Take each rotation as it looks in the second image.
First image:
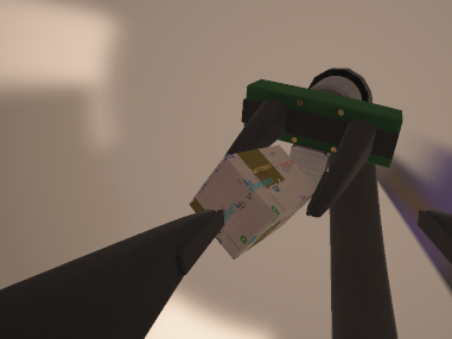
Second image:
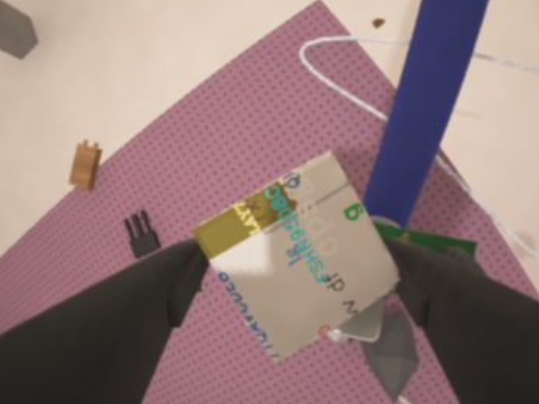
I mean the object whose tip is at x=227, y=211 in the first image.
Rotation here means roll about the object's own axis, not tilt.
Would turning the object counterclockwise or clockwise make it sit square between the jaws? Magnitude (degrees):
31° clockwise
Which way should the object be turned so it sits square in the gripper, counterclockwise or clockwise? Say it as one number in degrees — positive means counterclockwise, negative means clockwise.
-31
